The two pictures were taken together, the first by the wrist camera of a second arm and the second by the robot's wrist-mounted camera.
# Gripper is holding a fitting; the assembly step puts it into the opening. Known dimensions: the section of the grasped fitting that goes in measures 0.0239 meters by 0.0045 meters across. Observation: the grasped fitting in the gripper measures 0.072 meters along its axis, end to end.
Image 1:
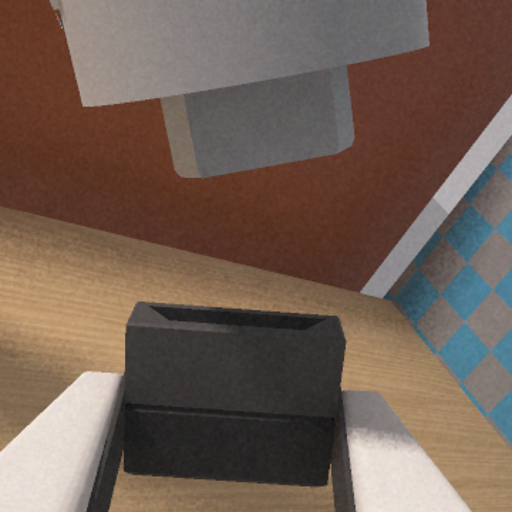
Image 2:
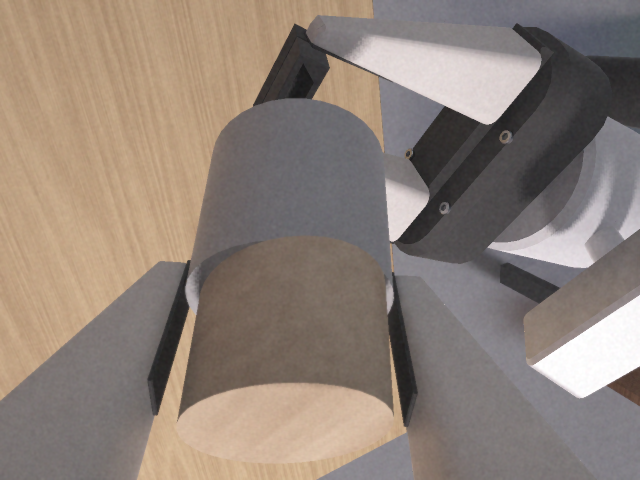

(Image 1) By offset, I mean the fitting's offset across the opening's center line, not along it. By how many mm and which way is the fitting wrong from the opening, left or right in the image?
2.4 mm right

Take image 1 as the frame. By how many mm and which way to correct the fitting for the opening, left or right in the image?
2.4 mm left

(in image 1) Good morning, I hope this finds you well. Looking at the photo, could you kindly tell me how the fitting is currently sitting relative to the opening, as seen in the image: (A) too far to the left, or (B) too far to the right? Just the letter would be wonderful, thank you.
B

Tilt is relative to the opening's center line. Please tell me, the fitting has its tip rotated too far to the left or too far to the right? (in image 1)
Too far to the right.
